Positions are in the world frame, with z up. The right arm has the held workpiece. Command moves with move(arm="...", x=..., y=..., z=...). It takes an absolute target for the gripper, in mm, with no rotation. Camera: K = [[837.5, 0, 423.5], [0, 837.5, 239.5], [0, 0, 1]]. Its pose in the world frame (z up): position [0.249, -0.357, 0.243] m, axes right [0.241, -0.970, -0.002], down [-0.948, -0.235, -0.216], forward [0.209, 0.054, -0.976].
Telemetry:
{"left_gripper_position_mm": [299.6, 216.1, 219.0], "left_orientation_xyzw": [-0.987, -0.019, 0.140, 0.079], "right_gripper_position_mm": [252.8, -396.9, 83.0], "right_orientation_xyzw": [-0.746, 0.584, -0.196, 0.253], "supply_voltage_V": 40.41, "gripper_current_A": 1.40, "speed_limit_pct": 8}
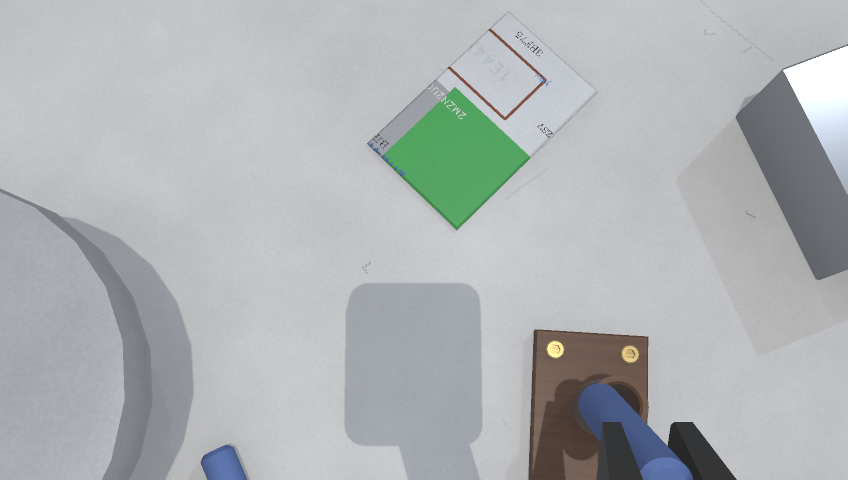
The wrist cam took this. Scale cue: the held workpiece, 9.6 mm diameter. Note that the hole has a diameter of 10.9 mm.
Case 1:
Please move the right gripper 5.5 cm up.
move(arm="right", x=252.8, y=-396.9, z=138.0)

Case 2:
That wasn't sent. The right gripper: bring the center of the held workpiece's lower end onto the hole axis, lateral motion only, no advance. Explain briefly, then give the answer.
Now at [252.8, -396.9, 83.0]
Move by [1.8, -8.5, 0.0]
x: 252.8 + 1.8 = 254.6
y: -396.9 - 8.5 = -405.4
z: 83.0 + 0.0 = 83.0
So: move(arm="right", x=254.6, y=-405.4, z=83.0)
